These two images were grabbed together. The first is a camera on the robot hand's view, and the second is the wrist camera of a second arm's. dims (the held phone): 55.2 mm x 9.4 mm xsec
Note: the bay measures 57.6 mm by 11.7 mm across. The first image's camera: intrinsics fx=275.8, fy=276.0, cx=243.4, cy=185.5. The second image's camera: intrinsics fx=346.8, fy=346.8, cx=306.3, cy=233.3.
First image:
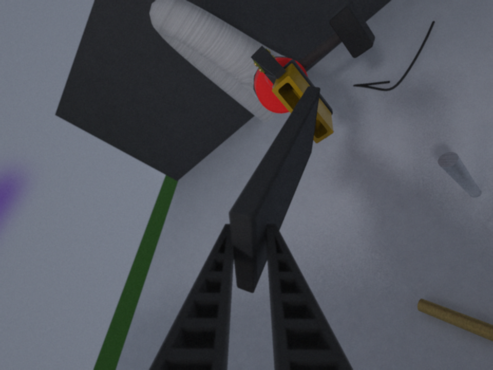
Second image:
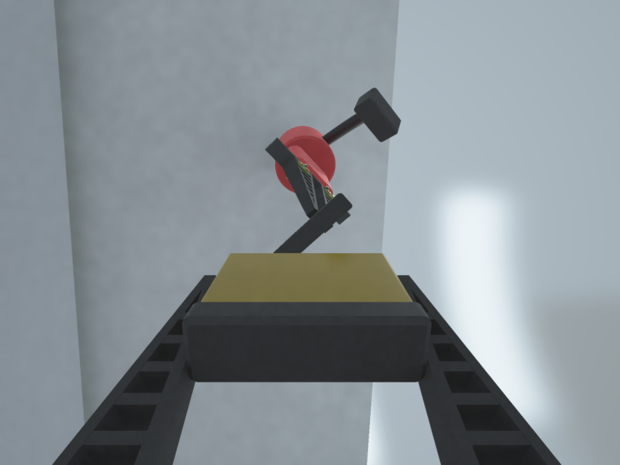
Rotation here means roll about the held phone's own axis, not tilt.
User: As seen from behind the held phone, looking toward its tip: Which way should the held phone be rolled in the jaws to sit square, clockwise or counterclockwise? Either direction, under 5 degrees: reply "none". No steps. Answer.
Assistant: none
